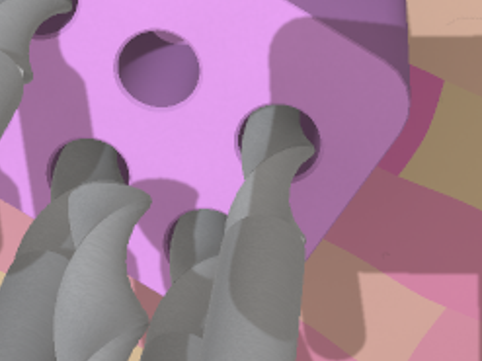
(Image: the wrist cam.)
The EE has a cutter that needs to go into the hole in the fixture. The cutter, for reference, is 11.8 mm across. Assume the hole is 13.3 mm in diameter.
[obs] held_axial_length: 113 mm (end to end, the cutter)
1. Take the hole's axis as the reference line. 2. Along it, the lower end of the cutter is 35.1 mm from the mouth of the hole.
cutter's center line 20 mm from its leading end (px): (105, 277)
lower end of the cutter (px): (110, 199)
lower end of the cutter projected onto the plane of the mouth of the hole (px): (146, 98)
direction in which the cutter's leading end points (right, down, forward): [0.02, -0.35, 0.93]
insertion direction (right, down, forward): [0.16, -0.32, 0.93]
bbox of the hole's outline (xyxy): [117, 32, 199, 108]
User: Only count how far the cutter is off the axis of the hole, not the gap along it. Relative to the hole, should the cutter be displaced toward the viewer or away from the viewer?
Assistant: Toward the viewer
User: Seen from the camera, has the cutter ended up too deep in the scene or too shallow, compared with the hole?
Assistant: Too deep
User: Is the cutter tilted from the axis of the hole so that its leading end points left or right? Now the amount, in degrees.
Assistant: left, 8°
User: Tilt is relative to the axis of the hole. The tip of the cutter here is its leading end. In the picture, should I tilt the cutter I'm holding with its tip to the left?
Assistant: No
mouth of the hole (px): (158, 70)
